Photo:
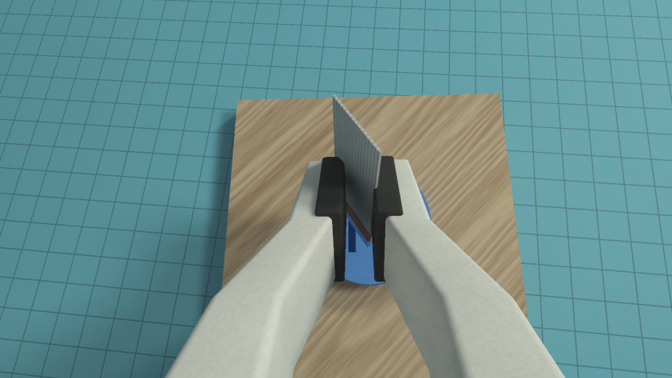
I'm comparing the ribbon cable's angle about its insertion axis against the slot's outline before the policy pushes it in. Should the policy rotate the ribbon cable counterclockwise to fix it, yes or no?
No.

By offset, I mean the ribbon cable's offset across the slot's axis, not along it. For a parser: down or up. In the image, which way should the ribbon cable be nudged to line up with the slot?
up

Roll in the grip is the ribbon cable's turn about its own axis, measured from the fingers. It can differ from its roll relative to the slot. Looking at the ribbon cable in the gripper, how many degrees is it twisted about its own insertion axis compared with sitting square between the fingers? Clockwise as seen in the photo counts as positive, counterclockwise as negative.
-32°

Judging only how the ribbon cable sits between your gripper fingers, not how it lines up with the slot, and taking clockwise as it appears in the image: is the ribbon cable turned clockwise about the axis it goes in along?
No

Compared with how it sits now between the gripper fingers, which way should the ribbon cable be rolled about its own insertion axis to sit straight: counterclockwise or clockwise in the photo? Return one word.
clockwise

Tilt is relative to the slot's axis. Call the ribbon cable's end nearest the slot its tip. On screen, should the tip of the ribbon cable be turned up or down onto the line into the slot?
up

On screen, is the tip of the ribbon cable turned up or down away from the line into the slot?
down

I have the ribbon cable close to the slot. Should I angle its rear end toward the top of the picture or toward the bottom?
Bottom

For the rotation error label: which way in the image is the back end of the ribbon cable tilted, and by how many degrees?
Right, 2°

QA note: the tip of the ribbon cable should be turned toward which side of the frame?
Right

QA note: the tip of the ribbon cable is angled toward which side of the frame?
Left
